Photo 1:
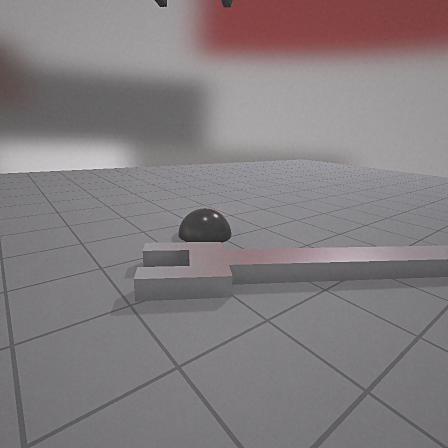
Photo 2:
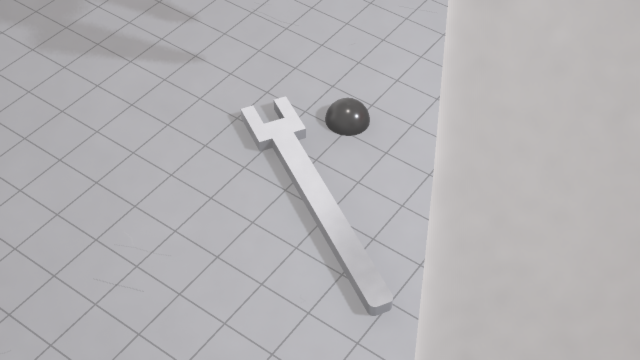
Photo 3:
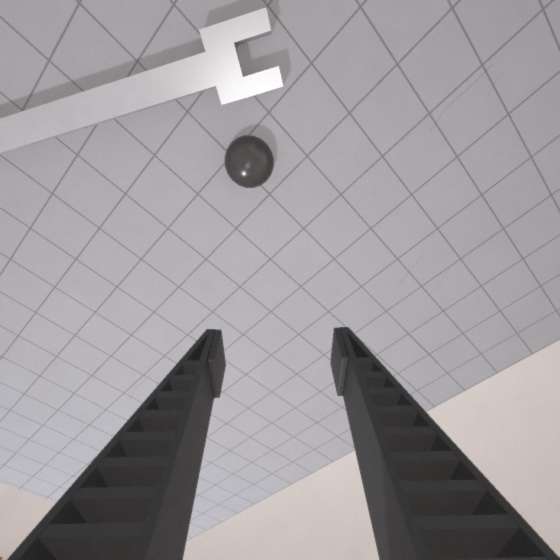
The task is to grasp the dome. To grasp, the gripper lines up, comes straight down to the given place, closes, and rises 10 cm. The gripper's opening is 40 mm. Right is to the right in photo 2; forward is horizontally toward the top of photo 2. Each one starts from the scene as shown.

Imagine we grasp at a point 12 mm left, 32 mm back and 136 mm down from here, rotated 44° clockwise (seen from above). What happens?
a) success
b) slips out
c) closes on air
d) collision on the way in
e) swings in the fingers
c

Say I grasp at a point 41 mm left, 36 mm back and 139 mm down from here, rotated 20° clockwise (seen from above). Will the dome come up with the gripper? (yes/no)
no

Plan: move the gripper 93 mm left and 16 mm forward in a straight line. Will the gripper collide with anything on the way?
No

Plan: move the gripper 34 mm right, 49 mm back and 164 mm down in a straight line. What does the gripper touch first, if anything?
The table

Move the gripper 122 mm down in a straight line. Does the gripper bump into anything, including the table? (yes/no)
no
